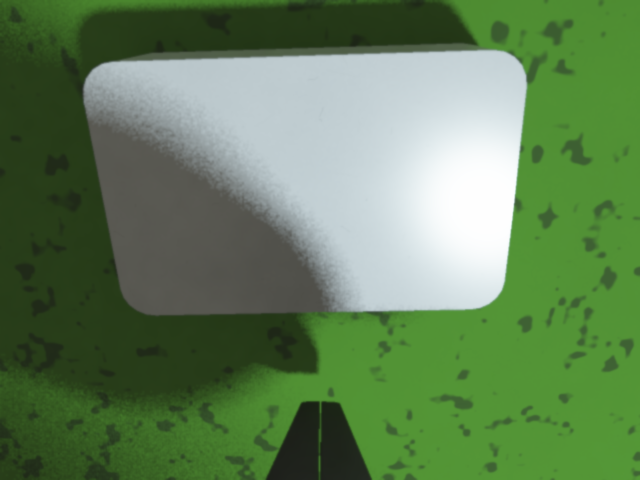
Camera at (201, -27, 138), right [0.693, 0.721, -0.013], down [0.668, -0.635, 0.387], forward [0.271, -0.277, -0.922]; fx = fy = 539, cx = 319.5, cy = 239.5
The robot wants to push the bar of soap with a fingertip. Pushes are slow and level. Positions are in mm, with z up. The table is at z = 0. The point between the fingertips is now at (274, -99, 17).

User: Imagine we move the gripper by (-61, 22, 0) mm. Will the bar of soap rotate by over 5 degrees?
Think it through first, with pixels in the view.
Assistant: The push goes from (320, 410) to (210, 214).
In the view, it goes mostly up.
The center of mass is at (309, 179). Projected to the push's height, it's at (308, 183).
The push's line passes left of the center of mass.
Pushing up, left of the center of mass, turns it clockwise.
Answer: Yes.

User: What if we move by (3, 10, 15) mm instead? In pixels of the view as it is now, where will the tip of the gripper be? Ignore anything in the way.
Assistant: (356, 439)

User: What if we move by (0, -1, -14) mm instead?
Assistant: (317, 380)

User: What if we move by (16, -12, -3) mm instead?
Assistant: (328, 456)
